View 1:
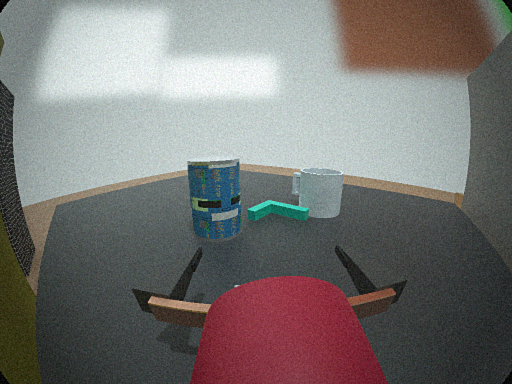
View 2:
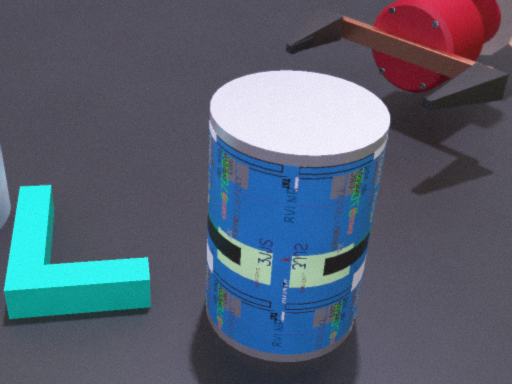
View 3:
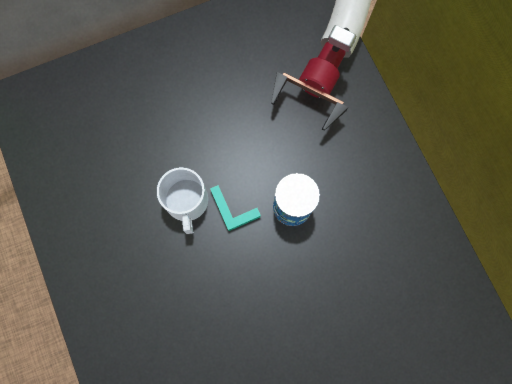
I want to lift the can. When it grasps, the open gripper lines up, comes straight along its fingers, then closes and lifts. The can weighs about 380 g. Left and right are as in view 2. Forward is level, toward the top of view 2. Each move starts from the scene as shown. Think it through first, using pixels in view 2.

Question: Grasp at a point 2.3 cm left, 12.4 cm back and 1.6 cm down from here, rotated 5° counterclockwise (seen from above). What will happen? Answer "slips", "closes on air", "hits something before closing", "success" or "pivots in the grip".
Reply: Open fingertips: (251, 170) and (422, 248)
Their height above the table: 3.9 cm
Way in: clear.
Between the pads: nothing. They close 0.2 cm short of it.
Answer: closes on air

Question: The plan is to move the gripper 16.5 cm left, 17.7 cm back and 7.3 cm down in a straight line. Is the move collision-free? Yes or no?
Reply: Path of the gripper's tip: (353, 74) to (34, 353)
Height above the table: 5.6 cm to -1.8 cm
After 7.9 cm, the body of the gripper hits the table at (348, 145).
Answer: No

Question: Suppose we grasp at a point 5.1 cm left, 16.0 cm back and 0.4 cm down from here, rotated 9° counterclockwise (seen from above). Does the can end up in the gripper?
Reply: Open fingertips: (190, 189) and (381, 271)
Their height above the table: 5.2 cm
Way in: clear.
The fingers overlap it by 4.3 cm from their tips.
Width at the pads: 7.3 cm
Once gripped, the pads press on it head-on.
Weight: about 380 g
Center of mass: (289, 216)
The pads can hold that.
Answer: Yes.

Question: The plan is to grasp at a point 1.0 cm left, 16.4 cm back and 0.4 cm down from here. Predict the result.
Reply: Open fingertips: (286, 190) and (473, 291)
Their height above the table: 5.2 cm
Way in: a finger hits the can at (304, 175).
Answer: A finger hits the can on the way in.

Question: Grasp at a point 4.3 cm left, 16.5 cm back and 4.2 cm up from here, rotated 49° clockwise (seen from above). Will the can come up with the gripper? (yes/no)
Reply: Open fingertips: (311, 221) and (304, 93)
Their height above the table: 9.7 cm
Way in: clear.
The fingers overlap it by 3.3 cm from their tips.
Width at the pads: 7.2 cm
Once gripped, the pads press on it about 5° from head-on.
Weight: about 380 g
Center of mass: (289, 216)
The pads can hold that.
Answer: yes

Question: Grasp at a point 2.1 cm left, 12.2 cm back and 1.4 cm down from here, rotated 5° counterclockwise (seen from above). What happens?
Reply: Open fingertips: (255, 164) and (425, 241)
Their height above the table: 4.2 cm
Way in: clear.
Between the pads: nothing. They close 0.5 cm short of it.
Answer: The fingers miss it, and close on air.

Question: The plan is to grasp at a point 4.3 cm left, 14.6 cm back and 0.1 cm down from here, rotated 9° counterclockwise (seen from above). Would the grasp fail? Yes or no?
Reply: Open fingertips: (209, 168) and (396, 245)
Their height above the table: 5.5 cm
Way in: clear.
The fingers overlap it by 2.7 cm from their tips.
Width at the pads: 7.0 cm
Once gripped, the pads press on it about 15° from head-on.
Weight: about 380 g
Center of mass: (289, 216)
The pads can hold that.
Answer: No
